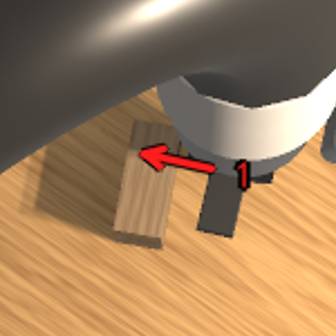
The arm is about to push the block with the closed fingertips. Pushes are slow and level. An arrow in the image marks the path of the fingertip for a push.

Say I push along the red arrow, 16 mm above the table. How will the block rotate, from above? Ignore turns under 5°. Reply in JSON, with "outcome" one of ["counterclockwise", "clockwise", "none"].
{"outcome": "counterclockwise"}
